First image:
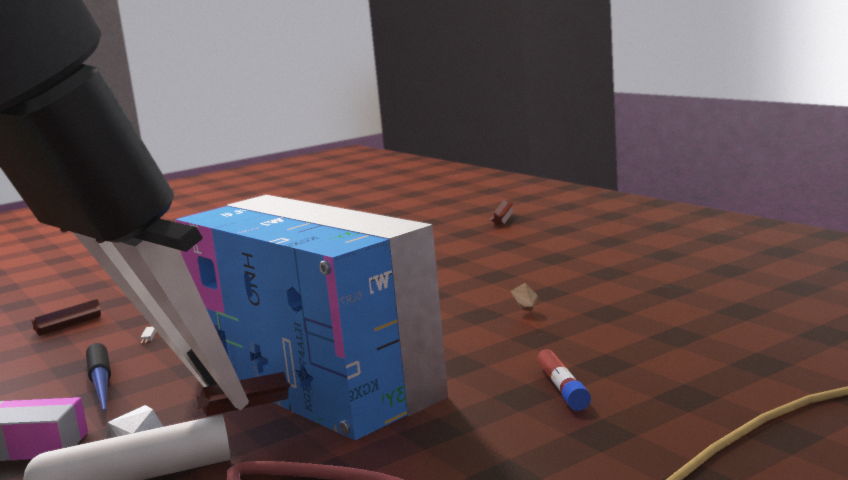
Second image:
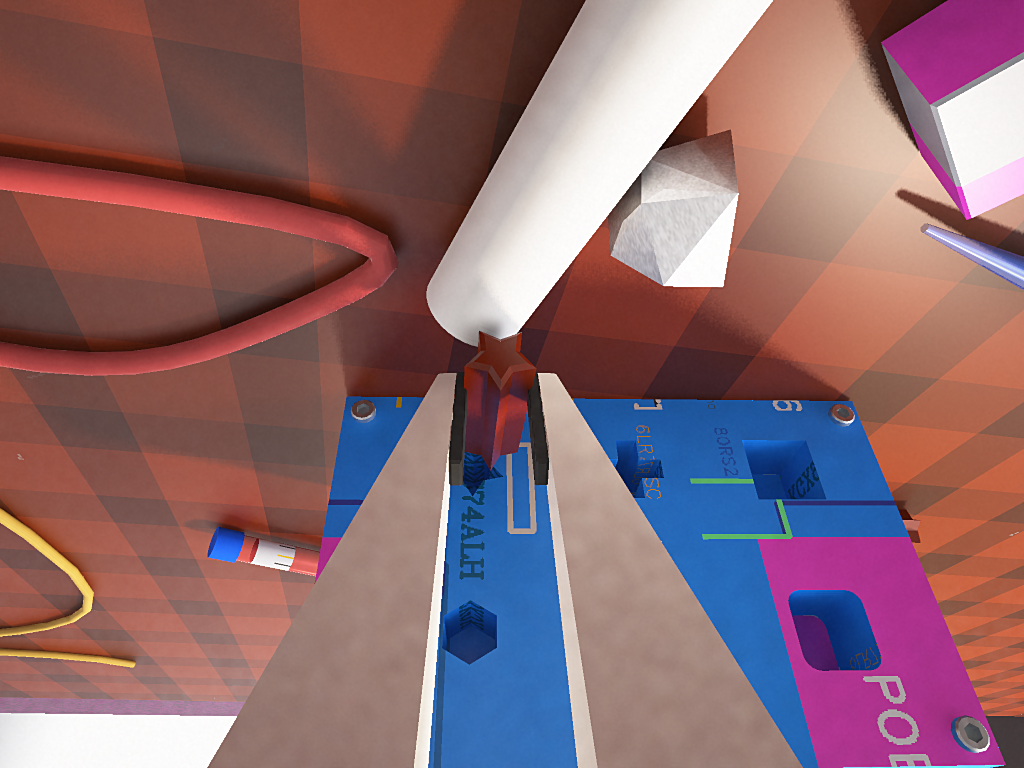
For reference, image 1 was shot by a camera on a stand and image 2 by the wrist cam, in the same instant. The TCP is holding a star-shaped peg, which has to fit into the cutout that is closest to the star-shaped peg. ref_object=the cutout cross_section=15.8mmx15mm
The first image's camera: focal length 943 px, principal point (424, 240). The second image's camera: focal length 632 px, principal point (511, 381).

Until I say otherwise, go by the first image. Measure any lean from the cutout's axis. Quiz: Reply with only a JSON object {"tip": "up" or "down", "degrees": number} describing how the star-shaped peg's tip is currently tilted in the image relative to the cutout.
{"tip": "down", "degrees": 9}
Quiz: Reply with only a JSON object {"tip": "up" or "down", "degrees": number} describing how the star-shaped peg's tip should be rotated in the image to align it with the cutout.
{"tip": "up", "degrees": 9}
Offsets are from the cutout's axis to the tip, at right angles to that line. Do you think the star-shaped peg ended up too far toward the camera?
No
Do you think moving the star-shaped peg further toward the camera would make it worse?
No
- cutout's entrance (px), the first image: (304, 378)
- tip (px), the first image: (285, 385)
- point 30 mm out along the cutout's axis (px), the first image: (253, 399)
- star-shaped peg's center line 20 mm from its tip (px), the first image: (249, 392)
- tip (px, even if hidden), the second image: (490, 445)
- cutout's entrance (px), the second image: (473, 467)
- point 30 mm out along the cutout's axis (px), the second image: (472, 400)
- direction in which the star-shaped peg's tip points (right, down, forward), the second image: [-0.07, 0.46, 0.89]
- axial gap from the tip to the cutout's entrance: 9.0 mm
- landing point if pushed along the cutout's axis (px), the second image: (489, 463)
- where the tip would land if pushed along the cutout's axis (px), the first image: (300, 379)
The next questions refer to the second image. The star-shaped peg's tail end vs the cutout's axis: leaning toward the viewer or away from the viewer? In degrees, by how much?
10° toward
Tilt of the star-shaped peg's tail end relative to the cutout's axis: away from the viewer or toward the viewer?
toward
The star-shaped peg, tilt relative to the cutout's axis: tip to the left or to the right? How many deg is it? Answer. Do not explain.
2° left
